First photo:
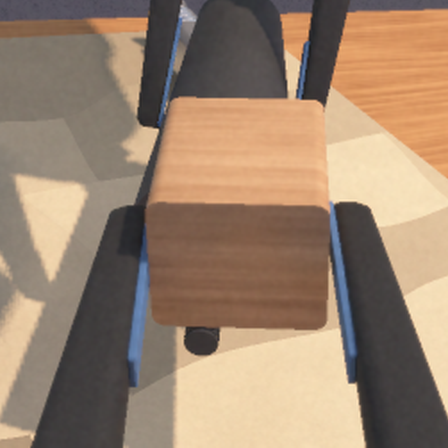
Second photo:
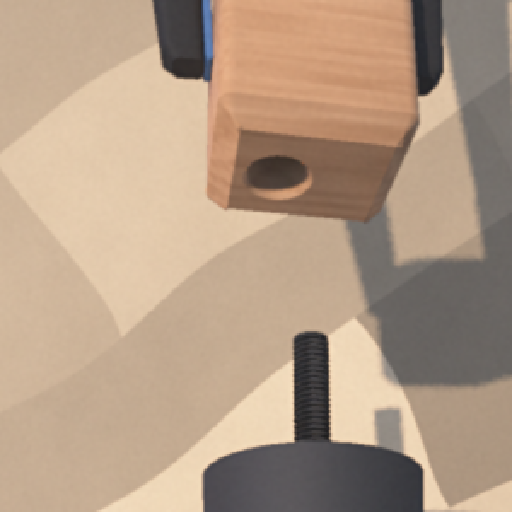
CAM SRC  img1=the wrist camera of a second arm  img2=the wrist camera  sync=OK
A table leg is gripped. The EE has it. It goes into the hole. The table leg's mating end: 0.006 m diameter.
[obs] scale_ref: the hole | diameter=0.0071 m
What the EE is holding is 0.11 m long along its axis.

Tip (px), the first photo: (201, 344)
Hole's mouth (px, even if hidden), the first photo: (270, 148)
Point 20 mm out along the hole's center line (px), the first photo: (272, 77)
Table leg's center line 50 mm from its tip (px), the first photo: (223, 159)
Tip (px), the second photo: (310, 338)
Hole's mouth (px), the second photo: (277, 178)
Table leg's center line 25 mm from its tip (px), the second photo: (313, 488)
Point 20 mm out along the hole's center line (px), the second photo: (279, 335)
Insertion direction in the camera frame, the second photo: [-0.02, -0.95, 0.30]
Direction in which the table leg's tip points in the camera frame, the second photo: [-0.01, -0.95, 0.31]
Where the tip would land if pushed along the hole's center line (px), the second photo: (310, 337)
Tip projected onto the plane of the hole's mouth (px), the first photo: (200, 344)
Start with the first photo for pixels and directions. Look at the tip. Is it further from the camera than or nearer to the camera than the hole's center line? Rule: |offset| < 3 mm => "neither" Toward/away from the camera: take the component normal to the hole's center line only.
Further
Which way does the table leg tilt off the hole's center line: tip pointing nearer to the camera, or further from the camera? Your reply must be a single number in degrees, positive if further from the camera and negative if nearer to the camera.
0
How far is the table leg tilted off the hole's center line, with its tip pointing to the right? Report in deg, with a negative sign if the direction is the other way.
0
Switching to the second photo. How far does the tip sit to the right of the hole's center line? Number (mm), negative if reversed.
4.1
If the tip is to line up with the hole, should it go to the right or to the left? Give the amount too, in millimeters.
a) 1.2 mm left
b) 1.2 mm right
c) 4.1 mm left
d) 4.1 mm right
c
